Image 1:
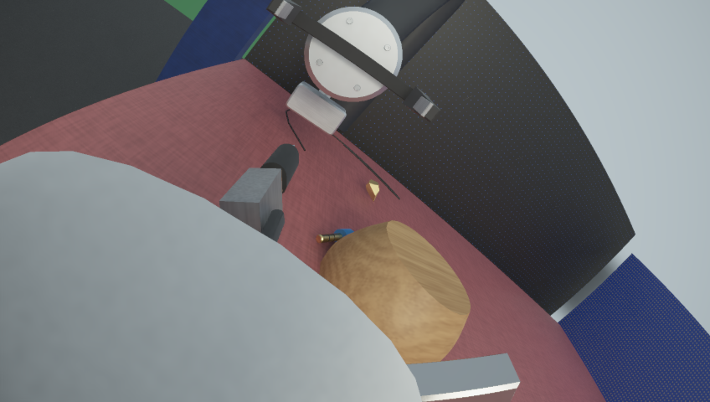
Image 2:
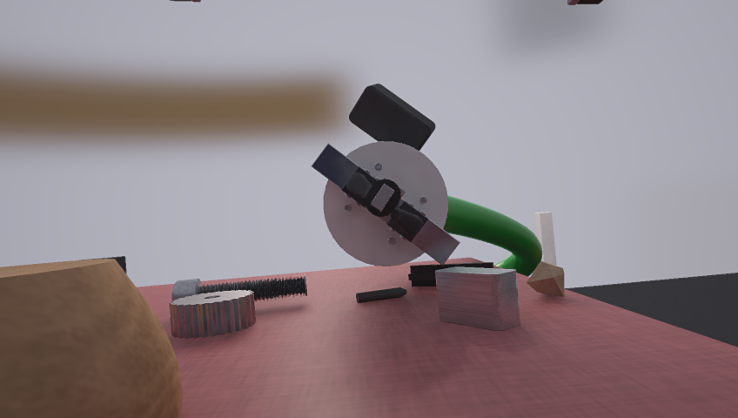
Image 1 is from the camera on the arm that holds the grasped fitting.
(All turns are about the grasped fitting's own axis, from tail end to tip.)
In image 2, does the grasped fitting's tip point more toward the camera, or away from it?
toward
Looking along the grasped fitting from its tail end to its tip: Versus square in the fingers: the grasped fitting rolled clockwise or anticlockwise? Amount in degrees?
3° clockwise
